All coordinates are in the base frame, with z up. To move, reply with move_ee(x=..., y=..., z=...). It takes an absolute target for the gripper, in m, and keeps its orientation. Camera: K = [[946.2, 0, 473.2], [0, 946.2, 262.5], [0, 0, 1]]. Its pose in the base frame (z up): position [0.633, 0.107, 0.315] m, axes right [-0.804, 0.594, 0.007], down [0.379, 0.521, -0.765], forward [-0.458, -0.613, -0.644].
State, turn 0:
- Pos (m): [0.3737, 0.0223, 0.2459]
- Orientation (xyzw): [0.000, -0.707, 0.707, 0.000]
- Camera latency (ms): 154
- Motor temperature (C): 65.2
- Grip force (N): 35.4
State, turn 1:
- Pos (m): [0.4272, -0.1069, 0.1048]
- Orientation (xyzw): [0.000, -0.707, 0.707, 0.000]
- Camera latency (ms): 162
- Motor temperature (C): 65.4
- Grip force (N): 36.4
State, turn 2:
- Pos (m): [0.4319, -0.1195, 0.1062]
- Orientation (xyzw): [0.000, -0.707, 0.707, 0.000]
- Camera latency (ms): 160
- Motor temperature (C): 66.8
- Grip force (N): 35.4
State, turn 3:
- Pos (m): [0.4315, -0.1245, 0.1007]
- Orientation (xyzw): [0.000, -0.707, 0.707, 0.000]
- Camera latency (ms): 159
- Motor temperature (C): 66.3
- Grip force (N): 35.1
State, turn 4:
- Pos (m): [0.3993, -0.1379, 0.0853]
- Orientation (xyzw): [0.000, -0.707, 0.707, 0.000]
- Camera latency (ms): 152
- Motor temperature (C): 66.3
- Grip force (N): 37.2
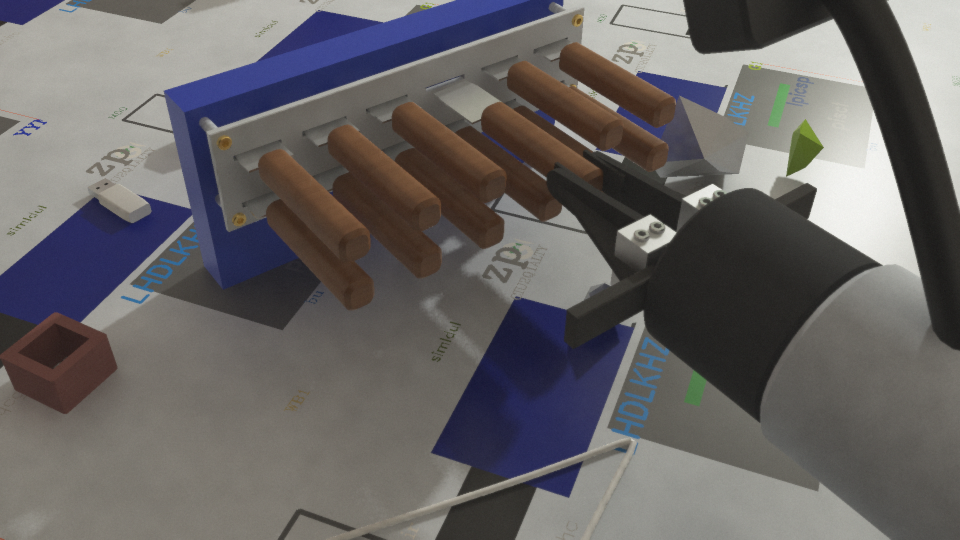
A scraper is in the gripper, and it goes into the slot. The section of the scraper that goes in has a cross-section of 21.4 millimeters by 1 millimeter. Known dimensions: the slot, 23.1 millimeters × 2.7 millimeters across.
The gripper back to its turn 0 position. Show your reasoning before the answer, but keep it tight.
Now at [0.3993, -0.1379, 0.0853]
Move by [-0.0256, 0.1602, 0.1606]
x: 0.3993 - 0.0256 = 0.3737
y: -0.1379 + 0.1602 = 0.0223
z: 0.0853 + 0.1606 = 0.2459
=> move_ee(x=0.3737, y=0.0223, z=0.2459)
